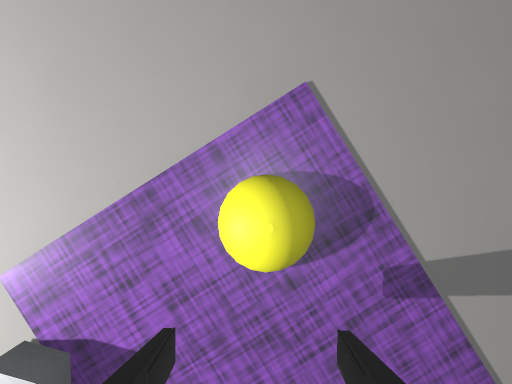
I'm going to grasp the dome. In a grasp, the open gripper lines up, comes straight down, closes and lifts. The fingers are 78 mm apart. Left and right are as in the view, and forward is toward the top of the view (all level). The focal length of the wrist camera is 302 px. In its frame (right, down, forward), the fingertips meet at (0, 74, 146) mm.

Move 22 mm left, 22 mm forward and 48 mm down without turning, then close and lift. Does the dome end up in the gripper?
No.

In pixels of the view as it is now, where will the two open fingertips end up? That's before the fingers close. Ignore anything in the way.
(162, 272) and (283, 273)
